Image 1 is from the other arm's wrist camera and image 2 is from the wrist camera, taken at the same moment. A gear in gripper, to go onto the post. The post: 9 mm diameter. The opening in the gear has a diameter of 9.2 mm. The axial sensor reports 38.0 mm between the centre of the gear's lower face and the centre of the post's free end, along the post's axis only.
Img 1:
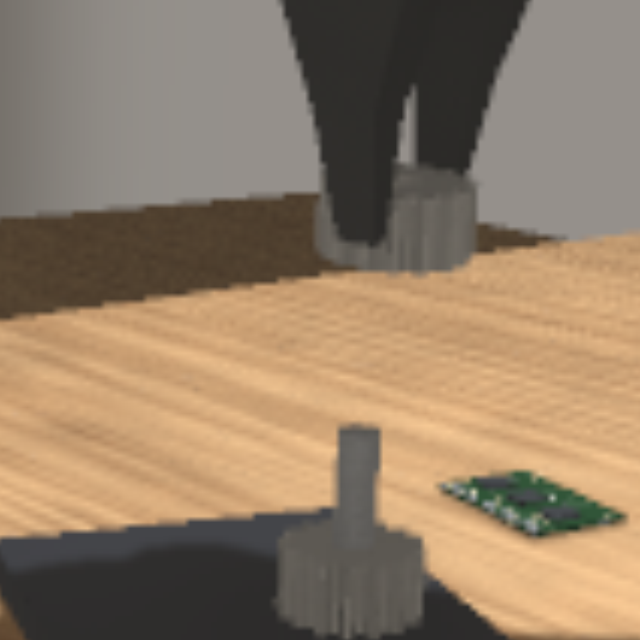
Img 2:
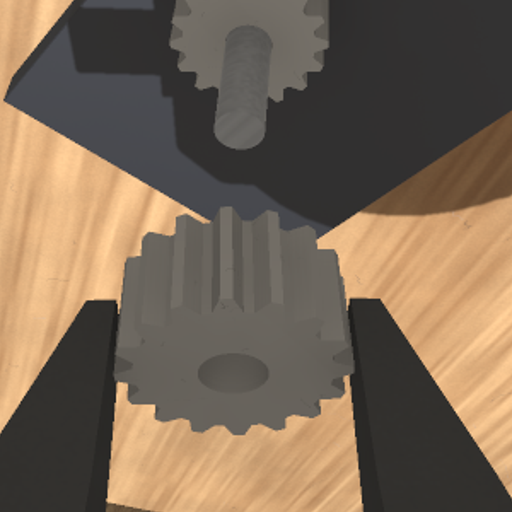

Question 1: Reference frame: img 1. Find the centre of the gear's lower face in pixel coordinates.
(393, 253)
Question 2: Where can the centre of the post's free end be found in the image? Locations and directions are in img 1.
(359, 430)
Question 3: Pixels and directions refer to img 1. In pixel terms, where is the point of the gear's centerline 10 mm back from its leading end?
(397, 204)
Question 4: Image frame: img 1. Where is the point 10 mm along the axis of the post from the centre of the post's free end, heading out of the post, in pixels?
(362, 383)
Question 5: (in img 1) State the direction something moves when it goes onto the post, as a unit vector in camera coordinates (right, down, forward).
[-0.06, 0.97, 0.23]
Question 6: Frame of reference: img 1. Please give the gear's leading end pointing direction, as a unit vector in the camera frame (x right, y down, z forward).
[-0.07, 0.94, 0.32]
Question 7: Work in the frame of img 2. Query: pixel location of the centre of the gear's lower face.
(232, 284)
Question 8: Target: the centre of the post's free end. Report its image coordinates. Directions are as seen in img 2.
(239, 130)
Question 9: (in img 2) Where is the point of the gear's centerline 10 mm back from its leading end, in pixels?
(233, 342)
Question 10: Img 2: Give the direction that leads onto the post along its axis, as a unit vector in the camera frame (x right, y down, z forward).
[0.09, -0.75, 0.65]
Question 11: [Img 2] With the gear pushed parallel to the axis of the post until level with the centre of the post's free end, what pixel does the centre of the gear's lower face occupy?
(249, 105)
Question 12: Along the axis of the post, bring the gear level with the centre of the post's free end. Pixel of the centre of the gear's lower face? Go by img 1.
(382, 437)
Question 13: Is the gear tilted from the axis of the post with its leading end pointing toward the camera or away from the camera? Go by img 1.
away
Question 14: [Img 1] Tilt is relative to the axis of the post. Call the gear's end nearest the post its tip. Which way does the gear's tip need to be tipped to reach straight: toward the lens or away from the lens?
Toward the lens, by 5.5°.
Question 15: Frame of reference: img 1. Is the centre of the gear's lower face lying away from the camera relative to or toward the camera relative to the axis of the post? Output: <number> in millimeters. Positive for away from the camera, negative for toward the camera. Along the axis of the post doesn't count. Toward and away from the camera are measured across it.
-4.2
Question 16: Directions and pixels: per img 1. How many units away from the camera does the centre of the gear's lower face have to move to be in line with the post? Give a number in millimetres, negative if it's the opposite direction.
4.2
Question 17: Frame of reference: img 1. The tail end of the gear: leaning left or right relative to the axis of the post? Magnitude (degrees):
right, 0.6 deg
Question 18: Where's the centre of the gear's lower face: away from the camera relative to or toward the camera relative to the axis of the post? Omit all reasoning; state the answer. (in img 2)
toward
